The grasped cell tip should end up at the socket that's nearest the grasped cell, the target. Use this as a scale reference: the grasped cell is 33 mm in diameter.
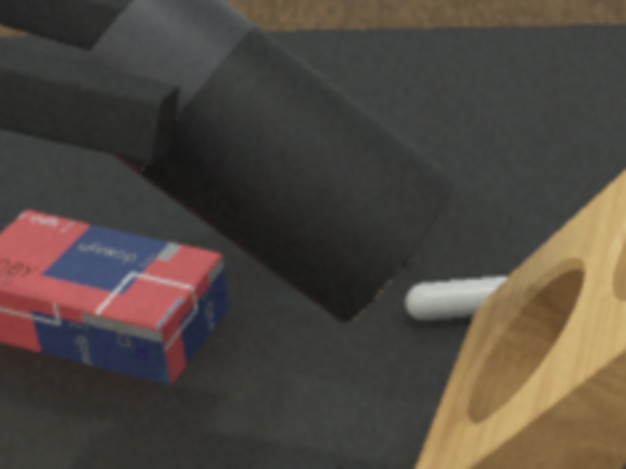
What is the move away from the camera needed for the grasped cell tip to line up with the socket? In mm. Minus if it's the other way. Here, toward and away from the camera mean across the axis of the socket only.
-0.1
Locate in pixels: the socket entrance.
(519, 339)
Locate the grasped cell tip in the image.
(398, 249)
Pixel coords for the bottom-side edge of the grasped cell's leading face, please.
(342, 323)
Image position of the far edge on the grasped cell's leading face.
(387, 241)
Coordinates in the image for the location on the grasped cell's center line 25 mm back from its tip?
(286, 166)
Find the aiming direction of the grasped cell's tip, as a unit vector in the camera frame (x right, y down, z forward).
[0.78, 0.61, 0.16]
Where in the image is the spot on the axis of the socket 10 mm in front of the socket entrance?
(477, 308)
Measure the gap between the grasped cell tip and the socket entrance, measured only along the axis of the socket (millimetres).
28.4
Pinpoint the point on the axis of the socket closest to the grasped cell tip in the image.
(398, 249)
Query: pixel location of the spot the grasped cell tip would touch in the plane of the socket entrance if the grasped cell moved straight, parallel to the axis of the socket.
(519, 340)
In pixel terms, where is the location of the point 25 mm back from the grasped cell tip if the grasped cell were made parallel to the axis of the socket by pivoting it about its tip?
(286, 166)
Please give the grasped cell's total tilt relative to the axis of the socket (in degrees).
0
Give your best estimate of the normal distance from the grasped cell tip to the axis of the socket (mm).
0.1
